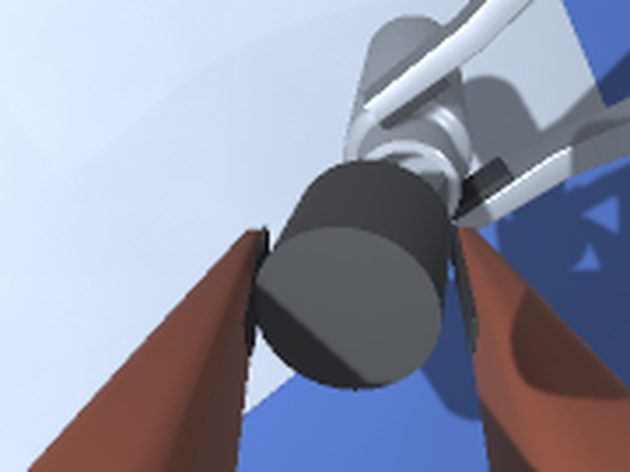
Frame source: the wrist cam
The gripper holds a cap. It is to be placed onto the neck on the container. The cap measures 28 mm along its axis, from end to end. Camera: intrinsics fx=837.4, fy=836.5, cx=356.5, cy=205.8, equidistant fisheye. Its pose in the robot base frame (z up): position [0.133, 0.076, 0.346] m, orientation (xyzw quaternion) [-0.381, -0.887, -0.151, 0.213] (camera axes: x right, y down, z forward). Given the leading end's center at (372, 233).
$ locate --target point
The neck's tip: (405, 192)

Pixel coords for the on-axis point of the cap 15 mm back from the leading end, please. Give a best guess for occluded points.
(359, 273)

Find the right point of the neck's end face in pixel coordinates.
(457, 197)

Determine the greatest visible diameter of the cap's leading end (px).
160

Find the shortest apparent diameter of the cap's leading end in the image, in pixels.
142

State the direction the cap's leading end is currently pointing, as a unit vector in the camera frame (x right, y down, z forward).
[0.17, -0.41, 0.90]

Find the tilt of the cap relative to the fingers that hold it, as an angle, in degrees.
10

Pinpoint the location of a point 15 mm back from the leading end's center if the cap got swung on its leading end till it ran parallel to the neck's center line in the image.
(367, 275)

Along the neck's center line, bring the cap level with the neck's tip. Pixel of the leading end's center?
(380, 170)

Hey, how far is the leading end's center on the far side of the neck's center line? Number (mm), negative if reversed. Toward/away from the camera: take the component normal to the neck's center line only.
-5

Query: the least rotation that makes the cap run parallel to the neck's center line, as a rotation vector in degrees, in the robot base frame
[-4, -3, 2]

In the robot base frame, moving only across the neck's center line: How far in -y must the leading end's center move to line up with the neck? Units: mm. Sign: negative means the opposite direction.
-7

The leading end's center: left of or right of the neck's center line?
Left

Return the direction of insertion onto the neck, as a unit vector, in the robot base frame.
[-0.60, 0.15, -0.78]

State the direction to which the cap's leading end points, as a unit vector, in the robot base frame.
[-0.64, 0.22, -0.74]

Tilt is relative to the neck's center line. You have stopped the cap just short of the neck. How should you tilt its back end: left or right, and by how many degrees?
Right, 5°

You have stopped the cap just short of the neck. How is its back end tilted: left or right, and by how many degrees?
Left, 5°
